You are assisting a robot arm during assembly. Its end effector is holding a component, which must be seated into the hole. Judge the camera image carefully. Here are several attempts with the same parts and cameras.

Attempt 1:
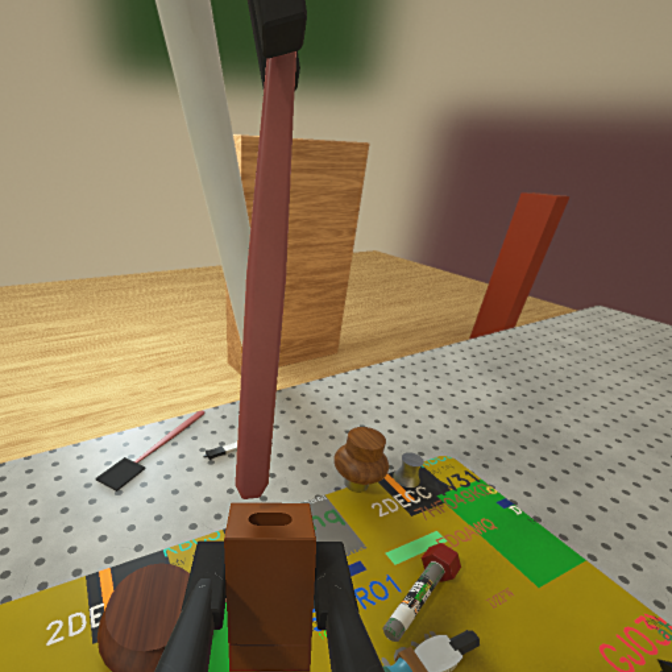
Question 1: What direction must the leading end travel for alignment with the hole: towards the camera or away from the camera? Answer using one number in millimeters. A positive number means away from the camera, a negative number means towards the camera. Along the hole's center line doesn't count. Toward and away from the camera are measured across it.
-2
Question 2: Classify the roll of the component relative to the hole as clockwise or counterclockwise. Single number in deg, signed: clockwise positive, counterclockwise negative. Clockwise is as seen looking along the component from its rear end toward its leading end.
-21
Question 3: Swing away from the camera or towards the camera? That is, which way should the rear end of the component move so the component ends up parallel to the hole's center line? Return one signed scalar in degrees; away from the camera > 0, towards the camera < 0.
1
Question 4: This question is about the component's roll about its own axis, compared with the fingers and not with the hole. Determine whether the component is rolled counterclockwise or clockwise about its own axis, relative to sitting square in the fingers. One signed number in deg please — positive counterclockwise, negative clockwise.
21
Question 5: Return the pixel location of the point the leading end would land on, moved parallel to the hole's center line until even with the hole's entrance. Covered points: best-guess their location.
[251, 514]

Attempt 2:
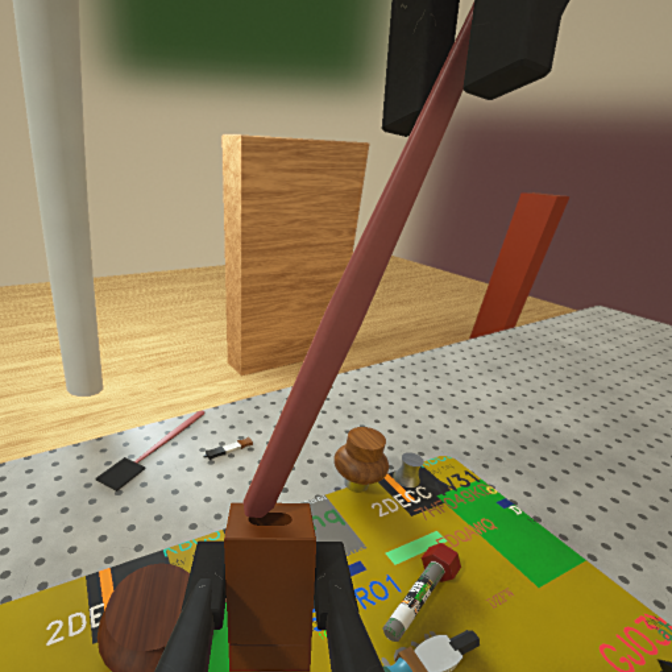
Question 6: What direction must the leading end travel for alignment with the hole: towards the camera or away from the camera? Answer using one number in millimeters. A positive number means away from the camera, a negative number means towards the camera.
-1
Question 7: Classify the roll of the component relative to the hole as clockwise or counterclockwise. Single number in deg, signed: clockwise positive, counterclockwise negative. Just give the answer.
-24
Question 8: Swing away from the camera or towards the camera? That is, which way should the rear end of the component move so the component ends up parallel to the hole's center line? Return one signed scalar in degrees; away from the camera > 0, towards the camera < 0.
7
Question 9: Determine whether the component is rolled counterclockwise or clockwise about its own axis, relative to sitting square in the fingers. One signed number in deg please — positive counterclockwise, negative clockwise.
-2
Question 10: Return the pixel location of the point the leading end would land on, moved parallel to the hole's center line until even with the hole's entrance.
[254, 517]

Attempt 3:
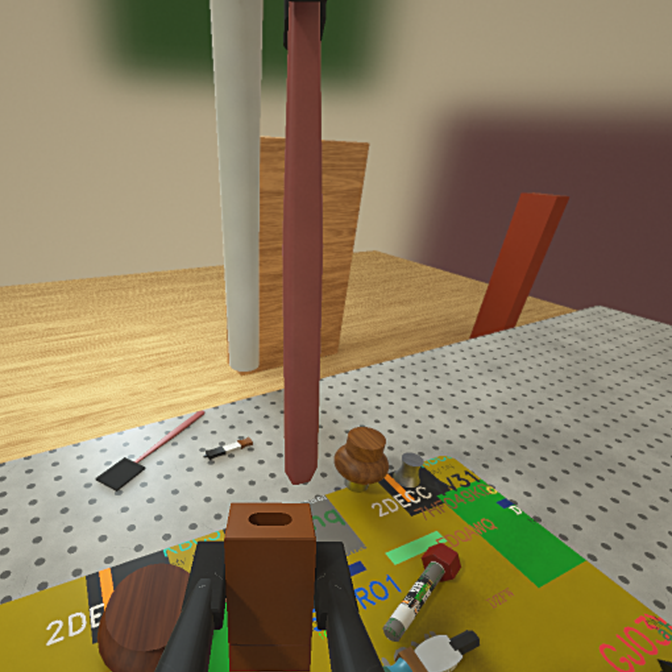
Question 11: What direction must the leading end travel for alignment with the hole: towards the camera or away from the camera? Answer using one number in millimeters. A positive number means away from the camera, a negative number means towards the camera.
-1
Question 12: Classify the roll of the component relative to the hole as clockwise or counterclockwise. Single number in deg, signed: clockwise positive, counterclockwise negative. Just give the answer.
-24
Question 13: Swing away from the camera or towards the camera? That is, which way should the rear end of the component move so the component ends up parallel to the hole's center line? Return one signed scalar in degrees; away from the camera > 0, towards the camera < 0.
3
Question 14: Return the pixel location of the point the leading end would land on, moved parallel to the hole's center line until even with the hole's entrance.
[300, 517]

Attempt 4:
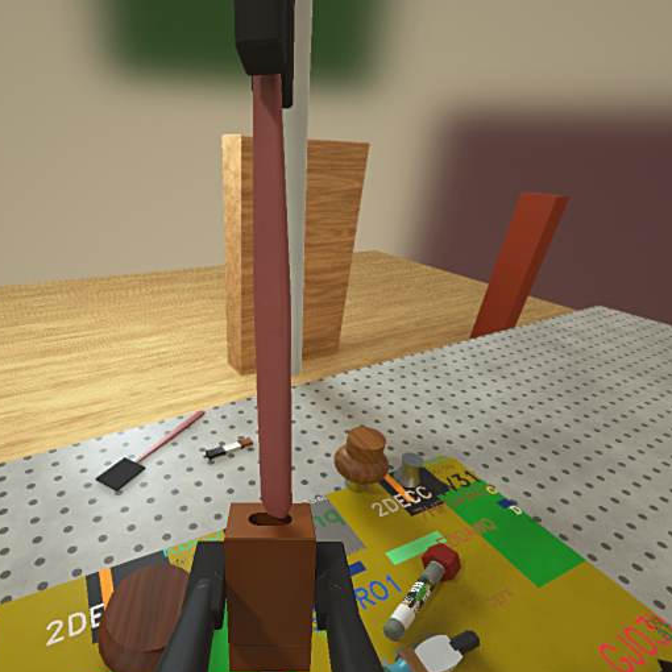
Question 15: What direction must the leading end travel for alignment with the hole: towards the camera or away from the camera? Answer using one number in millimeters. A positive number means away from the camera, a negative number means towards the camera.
0
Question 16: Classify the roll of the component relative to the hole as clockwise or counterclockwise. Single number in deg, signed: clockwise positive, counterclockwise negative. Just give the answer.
34
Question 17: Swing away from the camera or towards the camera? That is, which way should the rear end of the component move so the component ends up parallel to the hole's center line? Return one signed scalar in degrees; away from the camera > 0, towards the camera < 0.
2
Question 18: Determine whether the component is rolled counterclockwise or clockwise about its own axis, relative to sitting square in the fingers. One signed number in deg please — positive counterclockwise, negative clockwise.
-26
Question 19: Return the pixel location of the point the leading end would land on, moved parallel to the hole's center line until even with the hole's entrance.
[276, 519]

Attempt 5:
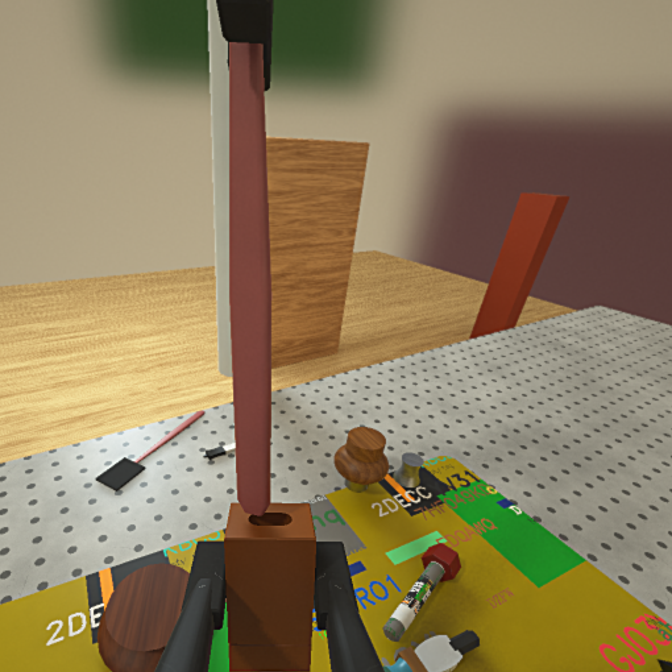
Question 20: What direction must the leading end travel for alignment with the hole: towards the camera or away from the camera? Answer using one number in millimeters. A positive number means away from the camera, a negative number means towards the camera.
0
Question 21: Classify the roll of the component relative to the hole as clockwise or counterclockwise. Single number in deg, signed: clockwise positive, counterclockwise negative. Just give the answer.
19
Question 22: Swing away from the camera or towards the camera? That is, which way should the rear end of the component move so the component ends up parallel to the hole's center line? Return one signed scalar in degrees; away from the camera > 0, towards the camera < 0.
6
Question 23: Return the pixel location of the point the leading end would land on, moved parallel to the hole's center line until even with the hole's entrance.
[254, 518]

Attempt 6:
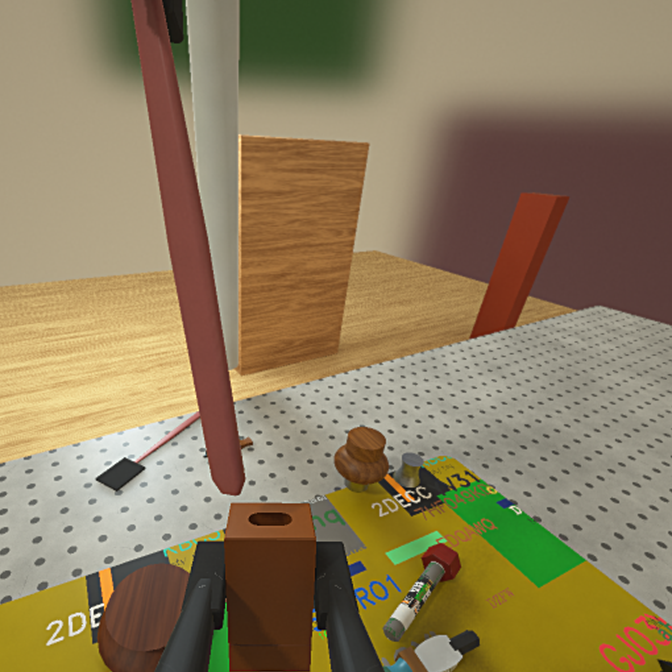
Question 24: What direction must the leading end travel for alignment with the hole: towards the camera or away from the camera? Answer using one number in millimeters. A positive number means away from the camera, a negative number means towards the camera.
6
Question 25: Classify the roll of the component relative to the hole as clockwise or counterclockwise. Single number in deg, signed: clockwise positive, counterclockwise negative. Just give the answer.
28
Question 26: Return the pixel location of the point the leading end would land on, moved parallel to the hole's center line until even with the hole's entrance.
[232, 532]
